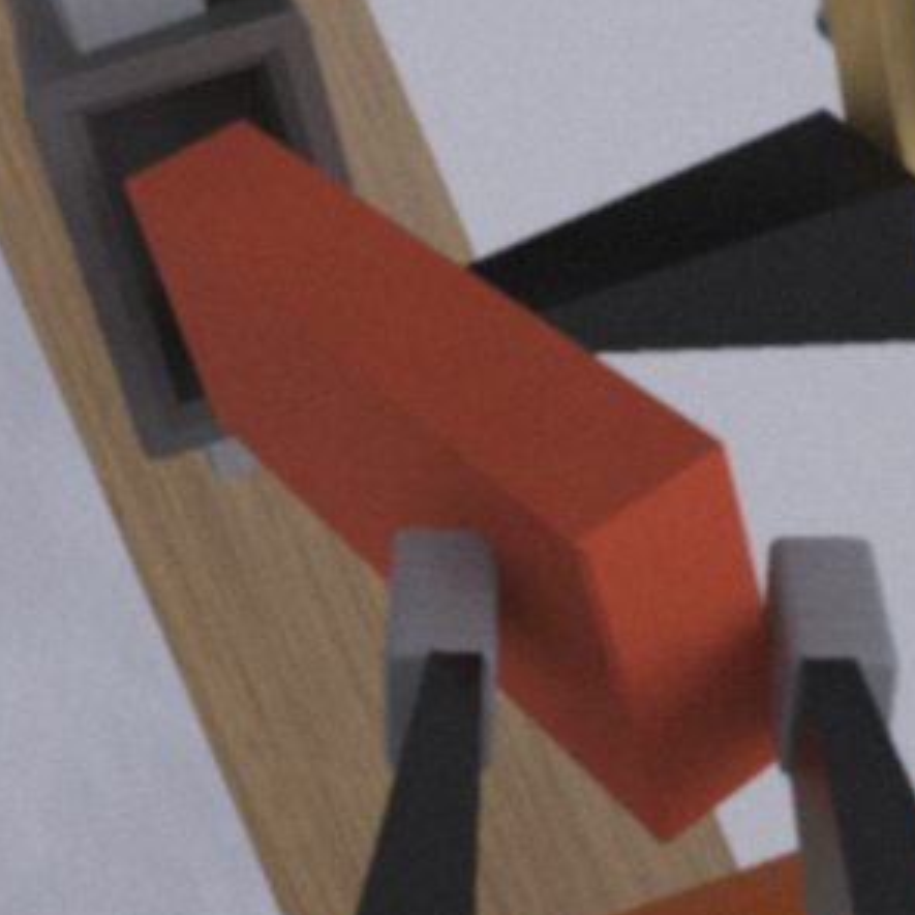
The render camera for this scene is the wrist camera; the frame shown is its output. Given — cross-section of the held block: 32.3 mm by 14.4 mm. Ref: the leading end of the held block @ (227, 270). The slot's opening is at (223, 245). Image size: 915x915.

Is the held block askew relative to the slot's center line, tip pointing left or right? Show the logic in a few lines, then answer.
Tip at (227, 270)
50 mm back along its center line: (466, 466)
If it were straight, that would be at (310, 531)
The difference has a component of 169.9 px right
At about 11.3 px/mm, that's 169.9 / 11.3 = 15.0 mm
Its back end leans asin(15.0 / 50) = 17° that way, so its tip points left
So: left

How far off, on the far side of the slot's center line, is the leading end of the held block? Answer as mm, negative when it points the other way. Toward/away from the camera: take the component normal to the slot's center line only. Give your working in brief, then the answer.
Tip at (227, 270), slot at (223, 245)
Gap along the axis ≈ 5.0 mm
Pushed straight in, it lands at (220, 250)
Its miss has a component of 3.4 px away from the camera
Scale that way ≈ 7.91 px/mm
Offset = 3.4 / 7.91 = 0.4 mm
So: 0.4

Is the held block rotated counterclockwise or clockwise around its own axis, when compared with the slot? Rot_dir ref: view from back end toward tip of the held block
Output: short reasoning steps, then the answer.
Across its tip, its midline runs from (174, 299) to (278, 242)
Matched to the slot, that would run from (174, 297) to (279, 245)
So it's rolled about 3° counterclockwise
So: counterclockwise

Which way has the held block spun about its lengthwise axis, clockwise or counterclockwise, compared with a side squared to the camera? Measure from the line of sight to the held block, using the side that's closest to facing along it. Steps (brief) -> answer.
Across its tip, its midline runs from (174, 299) to (278, 242)
Square to the camera, that would run from (188, 317) to (265, 224)
So it's rolled about 26° clockwise
So: clockwise

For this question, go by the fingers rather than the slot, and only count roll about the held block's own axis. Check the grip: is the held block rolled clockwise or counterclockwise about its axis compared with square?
counterclockwise

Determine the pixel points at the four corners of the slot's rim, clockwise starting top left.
(83, 123), (269, 67), (351, 357), (180, 414)

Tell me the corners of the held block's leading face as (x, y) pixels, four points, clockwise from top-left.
(128, 181), (236, 125), (317, 353), (218, 411)

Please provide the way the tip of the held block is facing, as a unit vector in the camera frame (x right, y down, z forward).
[-0.56, -0.27, 0.78]

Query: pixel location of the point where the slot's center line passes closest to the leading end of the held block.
(230, 266)
